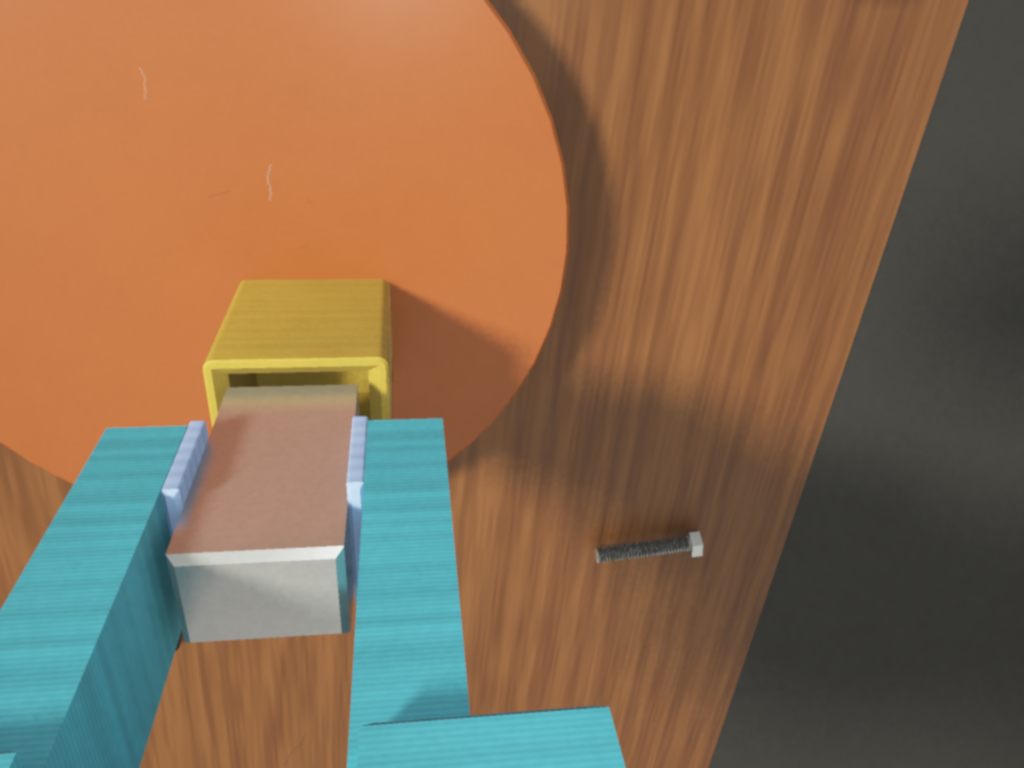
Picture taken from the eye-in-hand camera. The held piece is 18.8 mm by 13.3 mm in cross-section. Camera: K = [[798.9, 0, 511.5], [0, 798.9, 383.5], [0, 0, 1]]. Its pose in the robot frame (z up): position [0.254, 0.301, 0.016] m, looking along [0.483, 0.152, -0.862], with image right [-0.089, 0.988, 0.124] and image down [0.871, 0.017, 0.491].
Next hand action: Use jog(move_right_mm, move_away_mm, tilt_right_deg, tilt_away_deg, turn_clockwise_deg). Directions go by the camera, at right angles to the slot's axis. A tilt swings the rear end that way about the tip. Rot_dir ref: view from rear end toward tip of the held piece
jog(0.6, 0.1, 0, 0, 0)
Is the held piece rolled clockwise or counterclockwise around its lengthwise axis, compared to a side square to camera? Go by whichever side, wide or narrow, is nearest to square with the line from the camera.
Counterclockwise
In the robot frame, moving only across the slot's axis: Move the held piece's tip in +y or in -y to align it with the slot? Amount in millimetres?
+y, 0.6 mm
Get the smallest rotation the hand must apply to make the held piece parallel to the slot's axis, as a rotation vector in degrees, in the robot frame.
[0, 0, 0]
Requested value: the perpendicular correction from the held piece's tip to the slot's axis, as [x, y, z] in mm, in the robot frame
[0.2, 0.6, 0.0]
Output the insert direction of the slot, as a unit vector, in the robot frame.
[0.00, 0.00, -1.00]
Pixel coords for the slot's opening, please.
(301, 421)
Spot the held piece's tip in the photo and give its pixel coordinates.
(297, 420)
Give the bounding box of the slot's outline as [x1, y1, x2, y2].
[225, 376, 372, 464]
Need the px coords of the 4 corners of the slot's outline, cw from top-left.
(225, 379), (367, 376), (372, 459), (238, 464)
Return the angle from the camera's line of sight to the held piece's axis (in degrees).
32.7 deg
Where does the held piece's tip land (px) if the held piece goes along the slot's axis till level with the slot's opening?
(298, 420)
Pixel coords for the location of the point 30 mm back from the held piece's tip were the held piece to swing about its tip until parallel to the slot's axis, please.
(271, 553)
